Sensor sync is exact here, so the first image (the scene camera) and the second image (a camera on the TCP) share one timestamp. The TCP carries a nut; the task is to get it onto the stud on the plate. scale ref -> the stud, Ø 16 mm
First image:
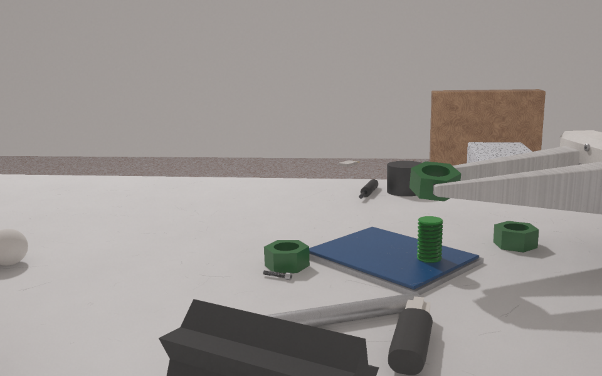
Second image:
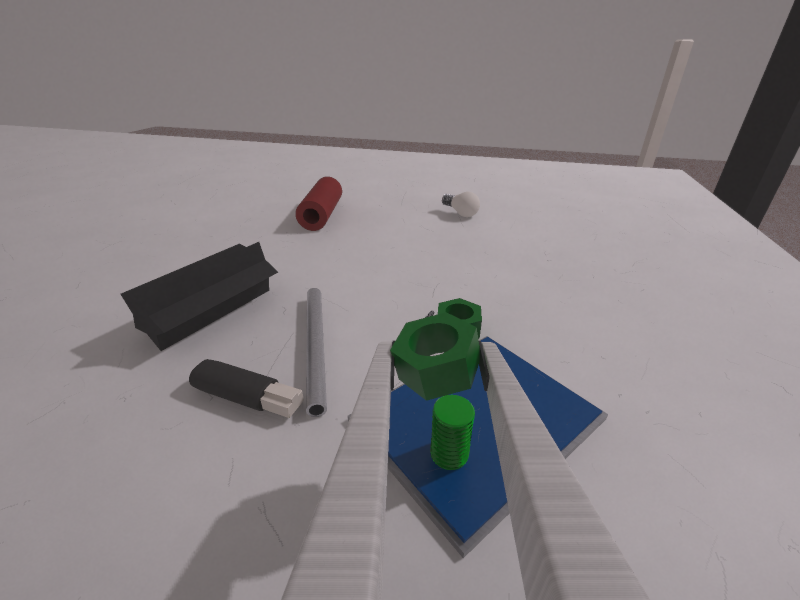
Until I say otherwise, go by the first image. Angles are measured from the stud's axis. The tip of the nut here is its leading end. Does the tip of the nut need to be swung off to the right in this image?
Yes.
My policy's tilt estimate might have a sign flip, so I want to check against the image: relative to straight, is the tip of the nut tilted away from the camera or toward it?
The tip is tilted away from the camera.
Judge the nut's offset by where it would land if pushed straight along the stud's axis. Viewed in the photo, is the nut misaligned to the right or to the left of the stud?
Right
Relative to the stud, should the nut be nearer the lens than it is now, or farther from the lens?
Farther
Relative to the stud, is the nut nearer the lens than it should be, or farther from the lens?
Nearer
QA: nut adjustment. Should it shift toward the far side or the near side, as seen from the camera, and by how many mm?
Far side, 6 mm
